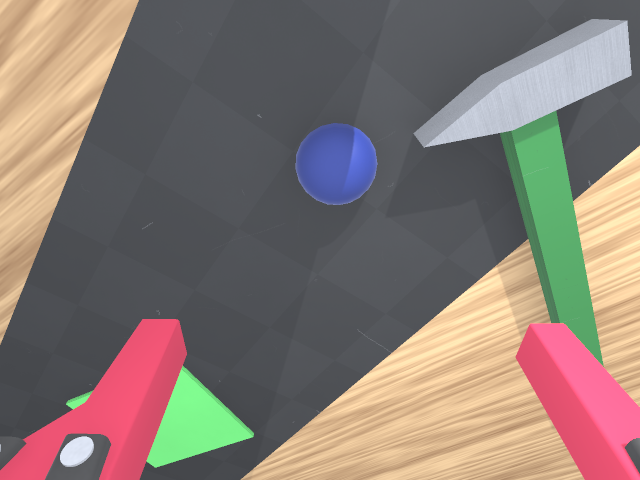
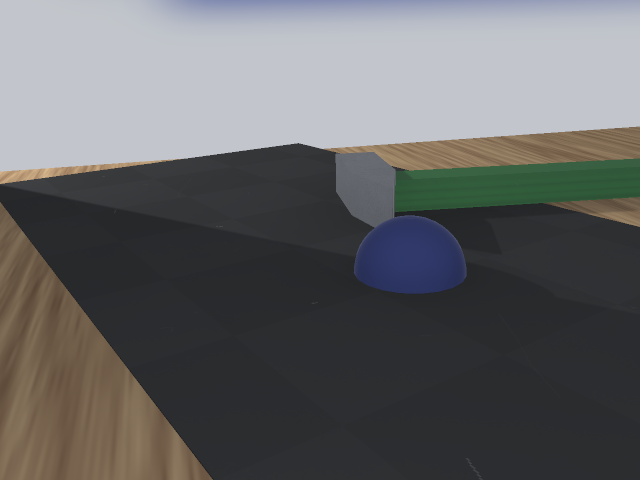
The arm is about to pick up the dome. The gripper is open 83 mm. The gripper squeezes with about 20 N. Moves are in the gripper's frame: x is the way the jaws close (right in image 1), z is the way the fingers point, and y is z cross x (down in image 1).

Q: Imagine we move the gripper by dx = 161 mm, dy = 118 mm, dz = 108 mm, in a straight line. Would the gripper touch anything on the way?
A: No

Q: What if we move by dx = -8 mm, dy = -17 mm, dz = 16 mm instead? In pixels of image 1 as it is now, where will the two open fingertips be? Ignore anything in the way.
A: [159, 241] and [483, 246]

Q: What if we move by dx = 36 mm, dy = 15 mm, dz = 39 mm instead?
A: [325, 286] and [559, 289]

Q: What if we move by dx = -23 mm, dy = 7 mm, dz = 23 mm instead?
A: [133, 295] and [404, 299]

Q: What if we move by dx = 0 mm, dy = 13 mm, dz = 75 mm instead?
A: [241, 228] and [433, 231]

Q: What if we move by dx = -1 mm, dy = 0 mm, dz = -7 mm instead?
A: [166, 361] and [530, 364]
